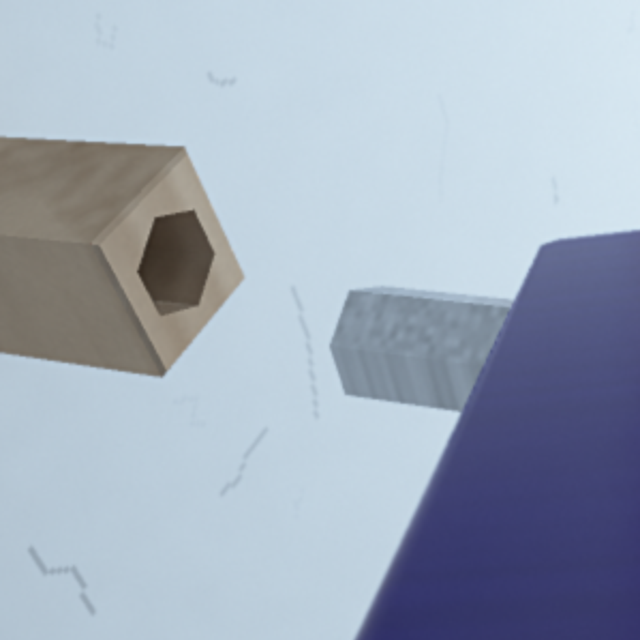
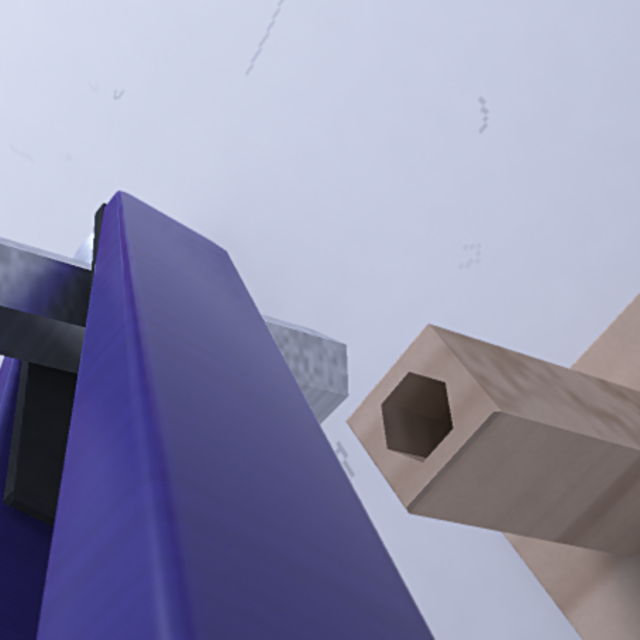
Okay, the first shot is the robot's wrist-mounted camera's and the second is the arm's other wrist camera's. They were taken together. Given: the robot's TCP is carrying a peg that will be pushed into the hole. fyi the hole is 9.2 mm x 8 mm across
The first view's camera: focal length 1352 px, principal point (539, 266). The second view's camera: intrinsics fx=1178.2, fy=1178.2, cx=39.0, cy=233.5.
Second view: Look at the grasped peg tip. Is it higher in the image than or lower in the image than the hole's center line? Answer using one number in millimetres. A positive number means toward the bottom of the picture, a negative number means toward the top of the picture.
-1.0
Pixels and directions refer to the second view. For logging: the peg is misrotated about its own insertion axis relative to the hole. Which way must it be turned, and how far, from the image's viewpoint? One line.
counterclockwise 6.5 degrees
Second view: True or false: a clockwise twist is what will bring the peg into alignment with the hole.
False
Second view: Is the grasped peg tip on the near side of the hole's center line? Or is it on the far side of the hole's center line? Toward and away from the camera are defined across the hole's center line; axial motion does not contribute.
Near side
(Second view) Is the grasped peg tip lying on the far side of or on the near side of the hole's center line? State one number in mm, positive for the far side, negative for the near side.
-4.2
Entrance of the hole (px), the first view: (177, 262)
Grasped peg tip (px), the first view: (364, 339)
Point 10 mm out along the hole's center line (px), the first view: (278, 272)
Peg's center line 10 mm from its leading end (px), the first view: (482, 354)
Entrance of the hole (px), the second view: (415, 416)
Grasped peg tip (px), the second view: (313, 378)
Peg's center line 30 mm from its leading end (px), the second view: (24, 301)
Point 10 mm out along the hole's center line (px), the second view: (344, 397)
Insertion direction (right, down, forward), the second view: [0.83, 0.25, 0.51]
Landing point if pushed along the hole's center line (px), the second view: (452, 415)
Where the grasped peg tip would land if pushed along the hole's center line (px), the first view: (171, 315)
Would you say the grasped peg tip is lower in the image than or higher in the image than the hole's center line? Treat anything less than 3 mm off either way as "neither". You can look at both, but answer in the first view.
Lower
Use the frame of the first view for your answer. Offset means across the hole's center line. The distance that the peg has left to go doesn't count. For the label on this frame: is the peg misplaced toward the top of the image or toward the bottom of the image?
Bottom
